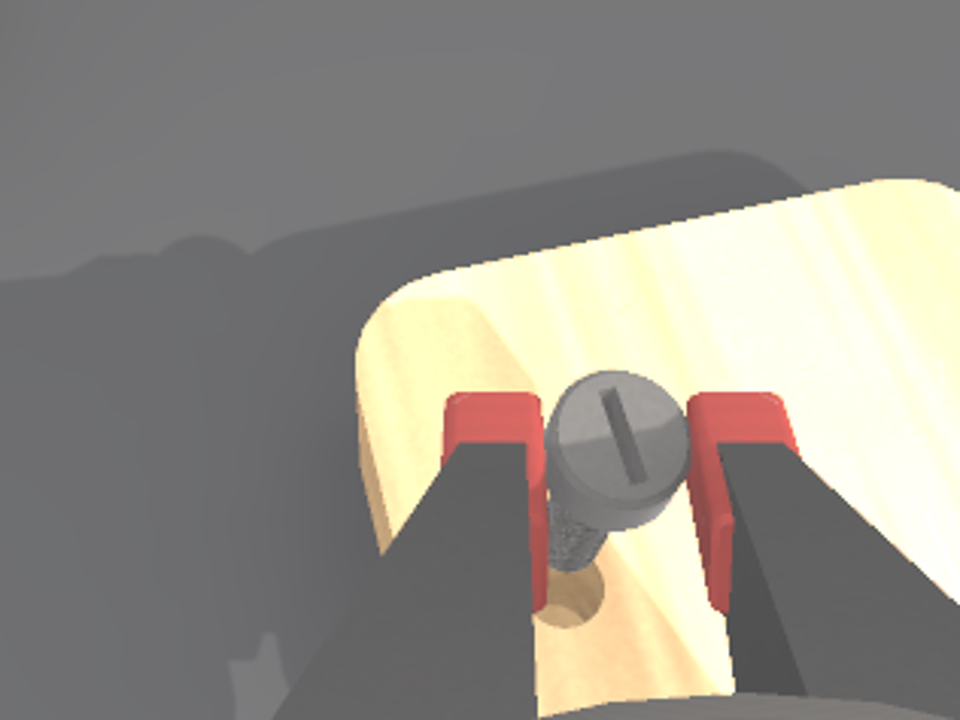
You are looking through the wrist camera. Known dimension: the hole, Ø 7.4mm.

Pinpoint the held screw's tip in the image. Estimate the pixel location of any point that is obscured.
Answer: (566,540)
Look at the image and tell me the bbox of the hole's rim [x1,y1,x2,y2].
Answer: [522, 547, 604, 628]
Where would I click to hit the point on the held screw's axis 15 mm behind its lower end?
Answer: (599,478)
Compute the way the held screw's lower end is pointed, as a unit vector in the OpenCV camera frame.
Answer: [-0.15, 0.59, 0.79]
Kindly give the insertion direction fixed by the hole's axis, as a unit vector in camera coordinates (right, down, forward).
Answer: [-0.04, 0.67, 0.74]
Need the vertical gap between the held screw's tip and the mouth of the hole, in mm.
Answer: 2
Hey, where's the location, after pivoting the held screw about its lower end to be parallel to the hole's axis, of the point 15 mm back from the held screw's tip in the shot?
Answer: (579,462)
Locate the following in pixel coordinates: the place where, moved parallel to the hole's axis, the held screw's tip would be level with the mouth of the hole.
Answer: (564,550)
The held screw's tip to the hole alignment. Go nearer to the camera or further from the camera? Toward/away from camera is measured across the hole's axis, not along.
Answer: Nearer
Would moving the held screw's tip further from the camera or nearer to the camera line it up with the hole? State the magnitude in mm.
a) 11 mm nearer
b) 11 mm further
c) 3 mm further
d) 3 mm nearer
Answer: d
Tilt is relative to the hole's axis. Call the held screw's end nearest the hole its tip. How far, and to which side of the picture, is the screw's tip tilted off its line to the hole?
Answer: 7° to the left
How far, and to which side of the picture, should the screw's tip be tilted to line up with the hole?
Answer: 7° to the right
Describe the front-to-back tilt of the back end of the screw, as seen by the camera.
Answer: Leaning toward the camera
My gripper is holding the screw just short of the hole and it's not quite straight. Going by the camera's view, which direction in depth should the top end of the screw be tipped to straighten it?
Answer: Away from the camera
